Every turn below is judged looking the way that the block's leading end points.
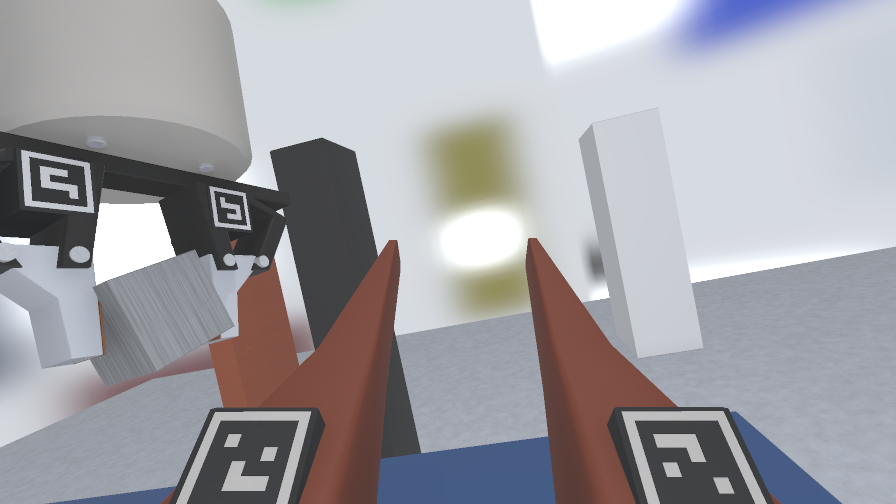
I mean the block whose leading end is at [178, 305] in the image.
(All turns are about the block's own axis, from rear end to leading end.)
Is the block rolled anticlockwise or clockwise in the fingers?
Clockwise
